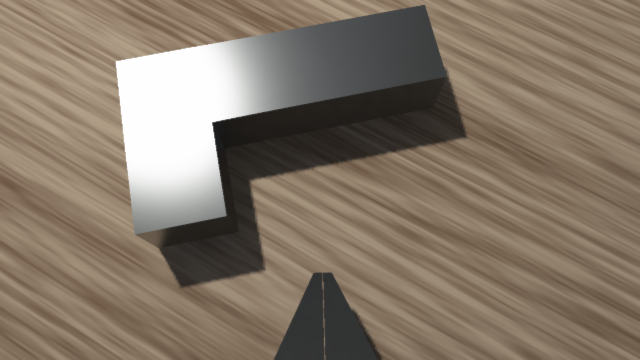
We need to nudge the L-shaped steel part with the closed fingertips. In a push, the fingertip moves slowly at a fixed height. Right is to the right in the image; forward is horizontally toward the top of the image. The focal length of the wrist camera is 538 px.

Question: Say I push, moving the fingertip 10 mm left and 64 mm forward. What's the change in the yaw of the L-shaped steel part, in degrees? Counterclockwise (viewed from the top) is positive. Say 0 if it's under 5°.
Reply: 16

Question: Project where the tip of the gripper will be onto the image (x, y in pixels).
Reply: (289, 74)

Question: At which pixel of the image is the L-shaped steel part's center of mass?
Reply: (261, 108)
